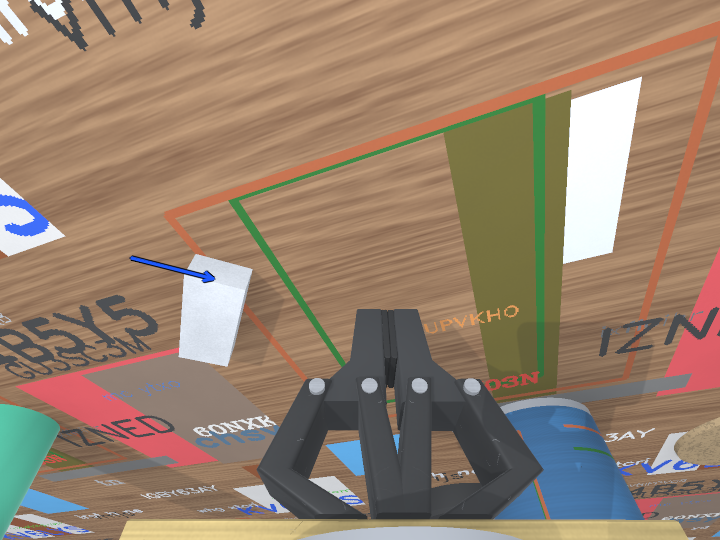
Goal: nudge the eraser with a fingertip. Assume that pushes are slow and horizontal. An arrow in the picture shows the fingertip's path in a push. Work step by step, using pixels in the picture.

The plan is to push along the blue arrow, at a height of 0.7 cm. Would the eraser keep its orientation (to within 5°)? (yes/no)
Center of mass: (213, 316)
Path: (131, 258) to (212, 278)
Looking along the push, its line passes 2.4 cm left of the center of mass.
Pushing on the left turns it clockwise.
Answer: no
